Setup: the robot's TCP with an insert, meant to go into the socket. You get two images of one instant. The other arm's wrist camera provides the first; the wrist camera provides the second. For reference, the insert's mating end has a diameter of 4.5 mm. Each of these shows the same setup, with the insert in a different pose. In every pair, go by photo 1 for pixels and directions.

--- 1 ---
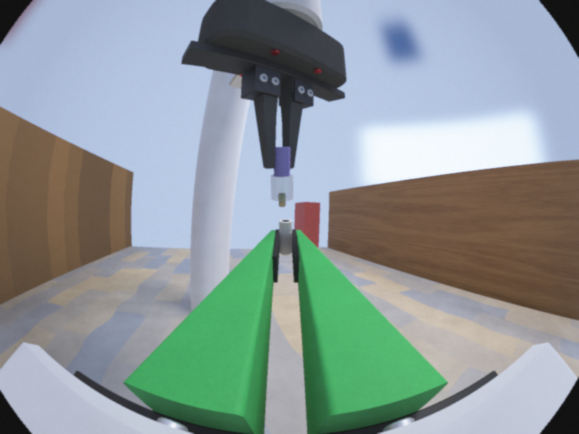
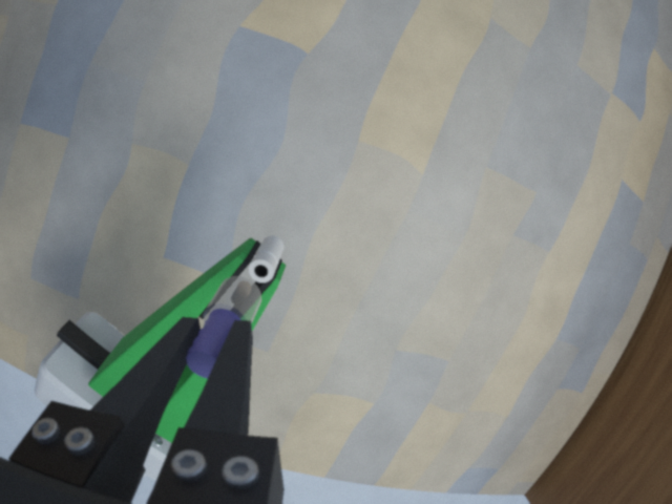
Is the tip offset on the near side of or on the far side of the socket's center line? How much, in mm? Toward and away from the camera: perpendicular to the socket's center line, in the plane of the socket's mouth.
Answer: Near side, 2.2 mm
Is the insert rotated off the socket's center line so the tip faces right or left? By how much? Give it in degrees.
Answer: 0°
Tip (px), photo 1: [282, 206]
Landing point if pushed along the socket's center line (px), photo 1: [282, 221]
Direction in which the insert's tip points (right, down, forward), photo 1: [0.00, 0.94, 0.35]

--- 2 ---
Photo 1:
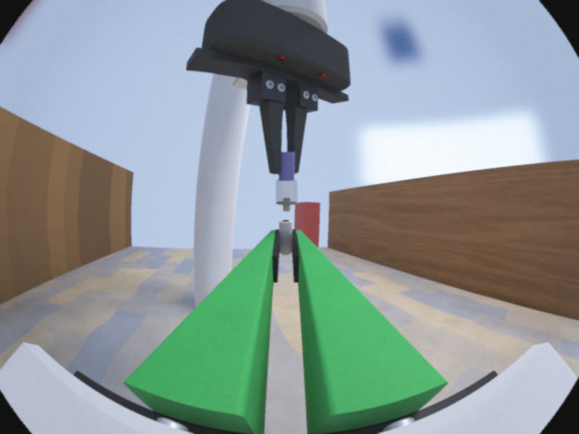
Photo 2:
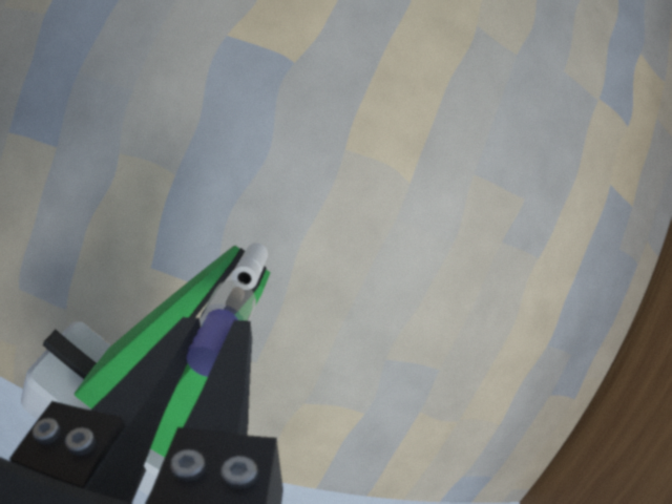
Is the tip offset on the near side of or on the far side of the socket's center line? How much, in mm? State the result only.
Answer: Near side, 1.6 mm
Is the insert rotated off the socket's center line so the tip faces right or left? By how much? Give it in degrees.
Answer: 0°
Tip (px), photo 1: [286, 210]
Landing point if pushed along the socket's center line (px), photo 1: [286, 221]
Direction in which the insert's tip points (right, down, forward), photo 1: [0.00, 0.97, 0.26]

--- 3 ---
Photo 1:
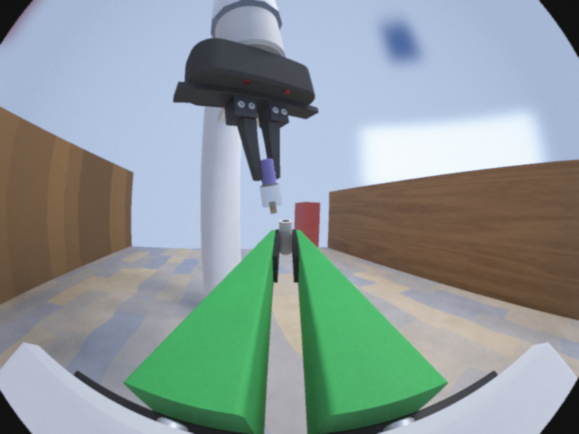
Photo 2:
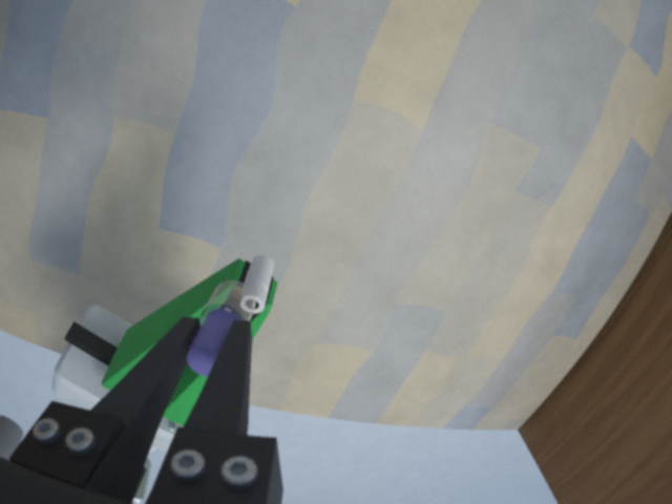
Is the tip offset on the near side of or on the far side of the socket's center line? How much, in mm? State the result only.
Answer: Far side, 5.7 mm
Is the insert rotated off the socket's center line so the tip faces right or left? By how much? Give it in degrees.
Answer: Right, 9°
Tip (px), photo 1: [273, 213]
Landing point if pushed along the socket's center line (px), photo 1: [274, 218]
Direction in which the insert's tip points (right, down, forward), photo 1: [0.16, 0.99, 0.04]

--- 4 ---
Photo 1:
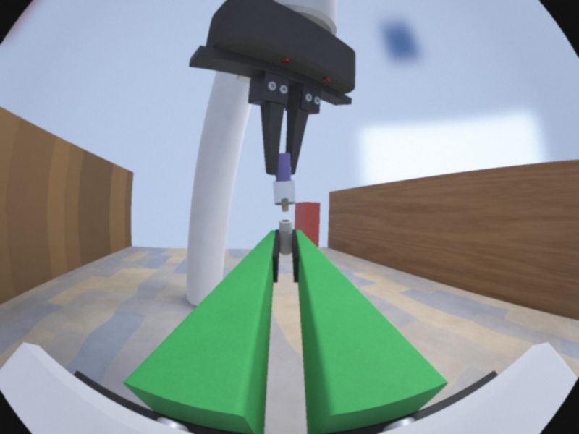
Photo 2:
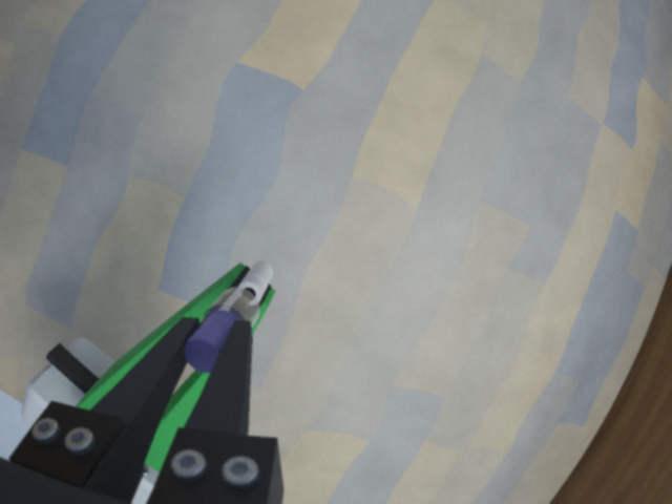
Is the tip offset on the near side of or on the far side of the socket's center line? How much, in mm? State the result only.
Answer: Near side, 0.1 mm
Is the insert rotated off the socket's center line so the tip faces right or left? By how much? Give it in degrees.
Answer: Right, 3°
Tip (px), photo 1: [285, 211]
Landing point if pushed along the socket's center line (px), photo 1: [285, 220]
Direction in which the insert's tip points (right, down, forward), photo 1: [0.06, 0.97, 0.24]

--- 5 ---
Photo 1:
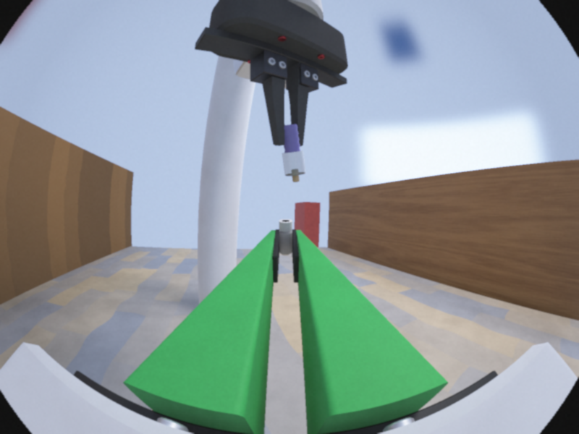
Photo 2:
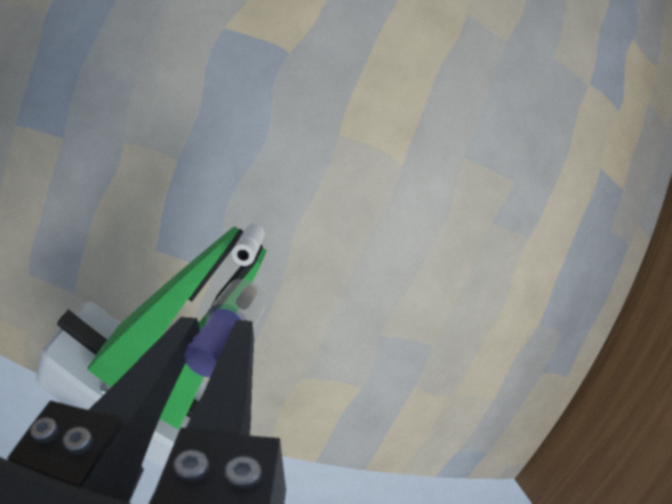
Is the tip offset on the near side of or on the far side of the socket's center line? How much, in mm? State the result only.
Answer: Far side, 5.2 mm
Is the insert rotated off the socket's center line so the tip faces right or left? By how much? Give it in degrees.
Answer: Right, 7°
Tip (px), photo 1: [296, 181]
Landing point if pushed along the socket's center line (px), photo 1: [295, 218]
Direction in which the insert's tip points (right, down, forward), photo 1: [0.13, 0.93, 0.34]

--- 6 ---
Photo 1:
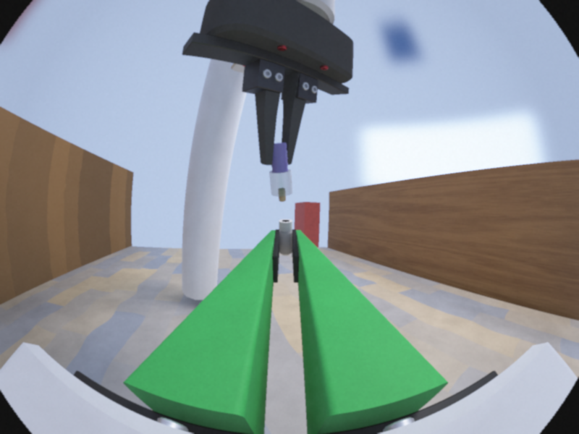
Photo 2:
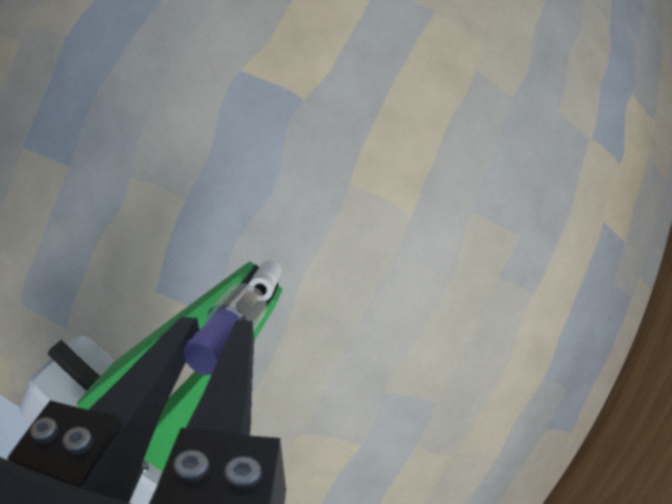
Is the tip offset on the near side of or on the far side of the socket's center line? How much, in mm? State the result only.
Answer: Far side, 1.8 mm
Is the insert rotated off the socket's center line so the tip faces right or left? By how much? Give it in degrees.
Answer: Right, 4°
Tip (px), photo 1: [282, 200]
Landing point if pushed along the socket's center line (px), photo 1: [282, 220]
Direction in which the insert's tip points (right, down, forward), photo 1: [0.07, 0.91, 0.40]
